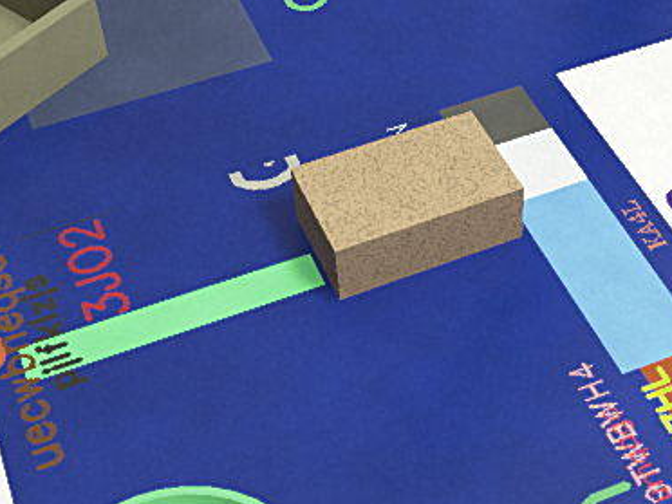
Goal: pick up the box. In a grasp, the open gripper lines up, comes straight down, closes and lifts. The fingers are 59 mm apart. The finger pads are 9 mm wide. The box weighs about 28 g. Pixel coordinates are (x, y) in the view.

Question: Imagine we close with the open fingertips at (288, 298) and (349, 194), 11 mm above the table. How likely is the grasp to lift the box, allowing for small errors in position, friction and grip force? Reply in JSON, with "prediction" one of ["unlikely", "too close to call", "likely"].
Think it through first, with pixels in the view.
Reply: Way in: a finger hits the box at (338, 162).
Answer: {"prediction": "unlikely"}
